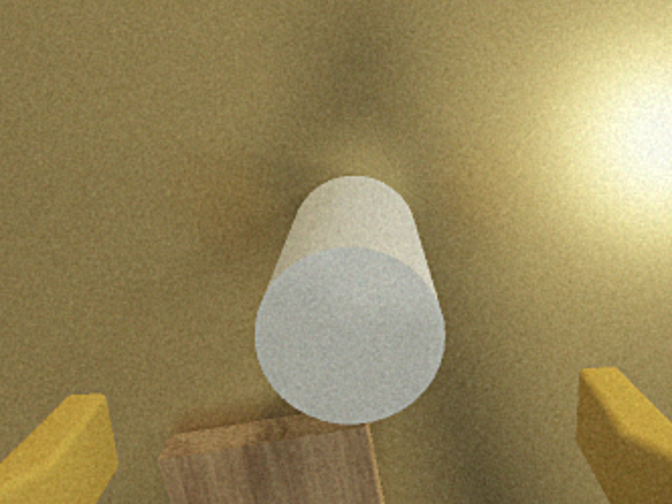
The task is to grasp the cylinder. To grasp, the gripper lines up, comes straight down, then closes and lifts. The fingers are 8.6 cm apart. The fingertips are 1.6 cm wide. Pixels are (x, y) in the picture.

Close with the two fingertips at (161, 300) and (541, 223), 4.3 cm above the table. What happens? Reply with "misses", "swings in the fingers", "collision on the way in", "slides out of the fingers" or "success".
success
